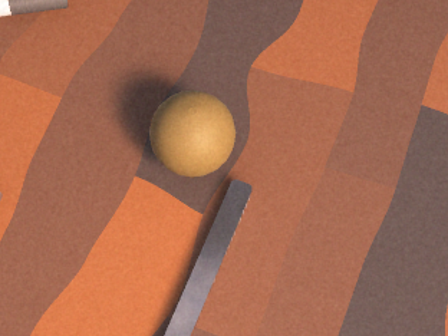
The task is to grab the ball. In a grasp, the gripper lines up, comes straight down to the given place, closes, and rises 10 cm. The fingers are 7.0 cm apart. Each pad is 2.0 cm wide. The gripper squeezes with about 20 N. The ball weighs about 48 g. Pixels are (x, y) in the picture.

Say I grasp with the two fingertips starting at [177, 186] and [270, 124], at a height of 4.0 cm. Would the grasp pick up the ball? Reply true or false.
false
